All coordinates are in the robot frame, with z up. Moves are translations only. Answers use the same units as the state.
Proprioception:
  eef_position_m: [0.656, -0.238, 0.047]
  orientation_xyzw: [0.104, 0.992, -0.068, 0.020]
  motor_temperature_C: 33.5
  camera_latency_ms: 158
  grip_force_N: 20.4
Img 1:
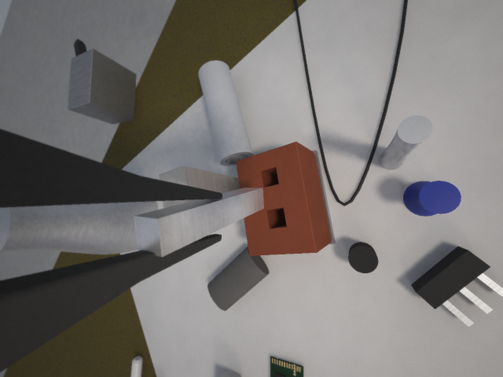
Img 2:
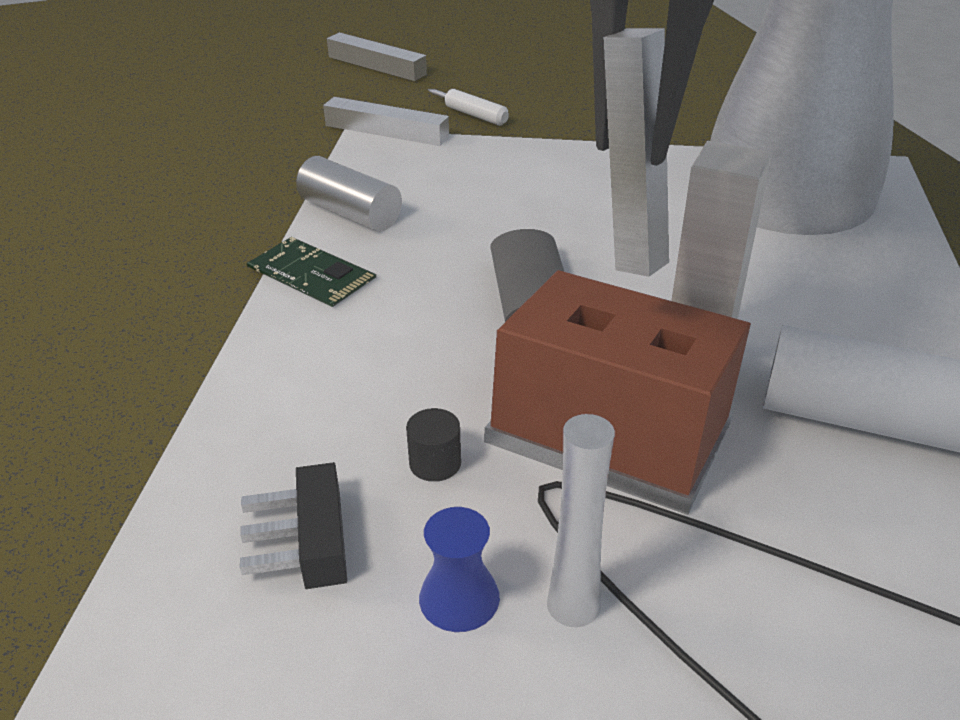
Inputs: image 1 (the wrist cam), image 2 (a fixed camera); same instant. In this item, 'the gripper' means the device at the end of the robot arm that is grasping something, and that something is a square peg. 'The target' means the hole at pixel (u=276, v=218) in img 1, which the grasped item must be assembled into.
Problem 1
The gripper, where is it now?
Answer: [0.656, -0.238, 0.047]
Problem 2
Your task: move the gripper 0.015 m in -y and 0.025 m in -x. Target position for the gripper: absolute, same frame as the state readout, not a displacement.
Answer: [0.631, -0.253, 0.047]
